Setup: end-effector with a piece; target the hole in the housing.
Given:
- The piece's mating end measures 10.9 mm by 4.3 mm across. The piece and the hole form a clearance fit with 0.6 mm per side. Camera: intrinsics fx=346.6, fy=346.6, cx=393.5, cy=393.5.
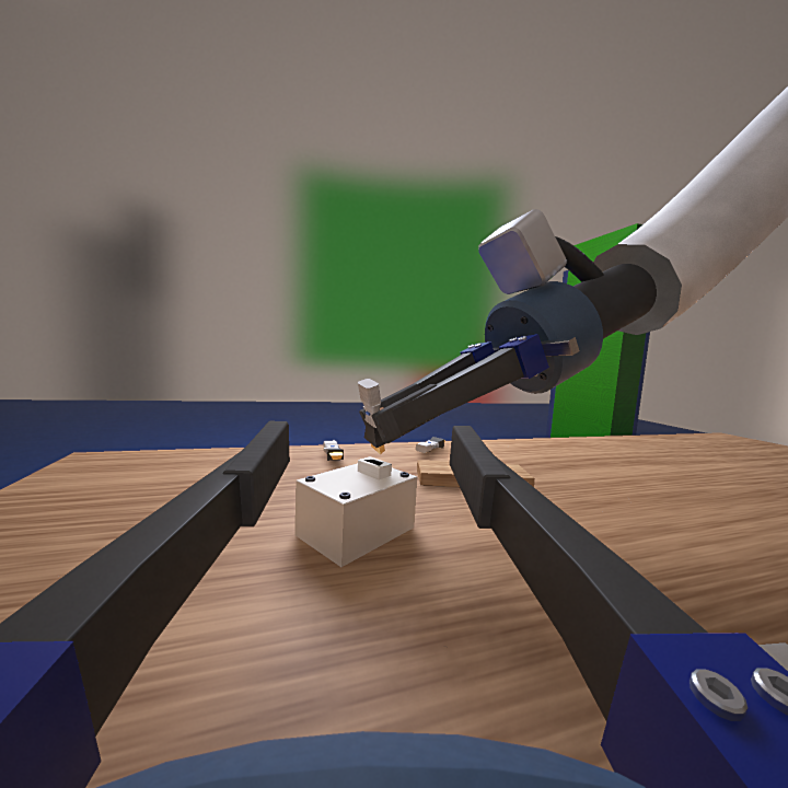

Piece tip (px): (378, 449)
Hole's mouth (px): (374, 461)
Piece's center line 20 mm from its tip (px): (374, 420)
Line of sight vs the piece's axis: 57 deg
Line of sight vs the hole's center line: 72 deg
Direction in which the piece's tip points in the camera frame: [0.12, 0.90, 0.41]
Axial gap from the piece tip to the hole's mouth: 7 mm
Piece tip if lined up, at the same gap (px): (375, 450)
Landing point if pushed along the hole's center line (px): (378, 460)
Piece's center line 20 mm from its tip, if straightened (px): (380, 416)
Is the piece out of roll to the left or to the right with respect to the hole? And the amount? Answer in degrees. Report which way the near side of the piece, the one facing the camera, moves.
Unclear from this view: somewhere between 26 deg left and 2 deg right. A closer look or another angle would help.
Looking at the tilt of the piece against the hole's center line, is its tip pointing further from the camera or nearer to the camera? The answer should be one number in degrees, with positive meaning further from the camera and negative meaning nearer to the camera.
18
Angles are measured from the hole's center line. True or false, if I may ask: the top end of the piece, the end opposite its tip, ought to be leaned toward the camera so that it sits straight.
False
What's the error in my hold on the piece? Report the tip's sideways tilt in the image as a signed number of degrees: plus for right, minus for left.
10°
